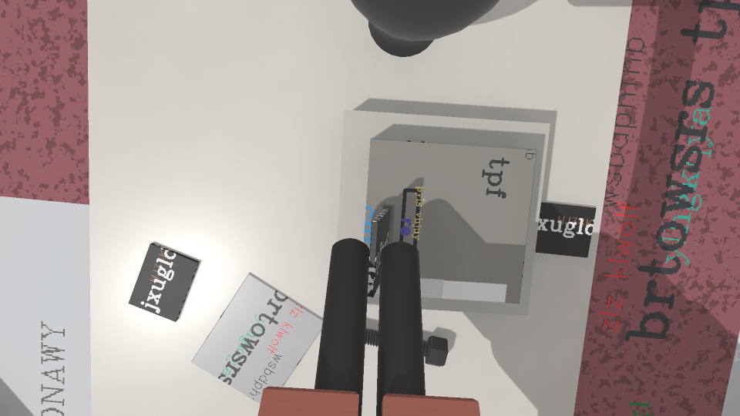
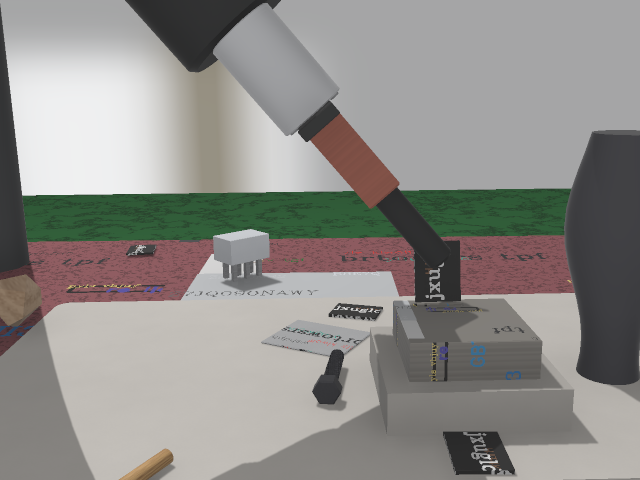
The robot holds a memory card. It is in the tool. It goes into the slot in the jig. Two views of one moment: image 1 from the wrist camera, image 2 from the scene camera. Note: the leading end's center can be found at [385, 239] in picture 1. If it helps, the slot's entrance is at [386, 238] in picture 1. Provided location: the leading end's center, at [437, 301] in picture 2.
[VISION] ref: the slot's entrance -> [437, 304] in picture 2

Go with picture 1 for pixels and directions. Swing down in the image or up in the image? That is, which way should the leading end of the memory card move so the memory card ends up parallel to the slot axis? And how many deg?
0°

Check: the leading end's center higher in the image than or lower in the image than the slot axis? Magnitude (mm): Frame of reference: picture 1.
0.2 mm higher

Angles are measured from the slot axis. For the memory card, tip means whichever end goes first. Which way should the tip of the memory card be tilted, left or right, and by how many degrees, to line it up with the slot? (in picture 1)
Left, 9 degrees

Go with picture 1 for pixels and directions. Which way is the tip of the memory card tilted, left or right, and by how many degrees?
Right, 9 degrees

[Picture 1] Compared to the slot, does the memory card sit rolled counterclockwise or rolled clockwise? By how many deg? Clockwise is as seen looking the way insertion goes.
0°

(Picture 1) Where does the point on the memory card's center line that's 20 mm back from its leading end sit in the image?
[378, 251]

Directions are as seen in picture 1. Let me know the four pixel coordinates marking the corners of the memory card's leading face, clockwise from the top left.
[384, 207], [390, 208], [386, 270], [380, 269]

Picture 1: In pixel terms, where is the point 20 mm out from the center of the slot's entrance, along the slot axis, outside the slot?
[388, 250]

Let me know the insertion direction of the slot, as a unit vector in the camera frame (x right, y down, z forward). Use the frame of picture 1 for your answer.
[0.00, -0.13, 0.99]

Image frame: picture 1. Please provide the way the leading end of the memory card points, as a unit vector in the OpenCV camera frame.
[0.16, -0.12, 0.98]

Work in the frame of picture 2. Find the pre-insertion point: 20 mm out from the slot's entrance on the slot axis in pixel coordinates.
[438, 268]

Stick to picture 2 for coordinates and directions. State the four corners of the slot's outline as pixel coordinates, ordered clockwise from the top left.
[412, 303], [461, 302], [462, 305], [413, 306]

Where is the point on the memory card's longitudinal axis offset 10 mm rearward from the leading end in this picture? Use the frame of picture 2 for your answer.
[437, 282]

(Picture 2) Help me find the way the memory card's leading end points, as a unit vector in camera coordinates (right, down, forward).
[0.03, 1.00, 0.06]

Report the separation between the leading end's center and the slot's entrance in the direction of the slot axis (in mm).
1.6

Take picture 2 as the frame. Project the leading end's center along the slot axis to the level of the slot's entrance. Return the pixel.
[437, 304]

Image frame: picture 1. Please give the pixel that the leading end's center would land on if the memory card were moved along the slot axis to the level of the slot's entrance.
[385, 238]
